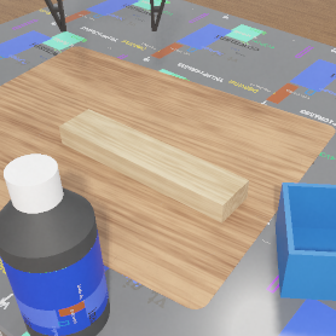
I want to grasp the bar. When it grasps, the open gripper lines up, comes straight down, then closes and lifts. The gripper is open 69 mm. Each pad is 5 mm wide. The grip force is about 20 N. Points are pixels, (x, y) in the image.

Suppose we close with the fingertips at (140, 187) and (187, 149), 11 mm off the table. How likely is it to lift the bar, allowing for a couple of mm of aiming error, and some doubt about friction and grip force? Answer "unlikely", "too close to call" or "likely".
likely
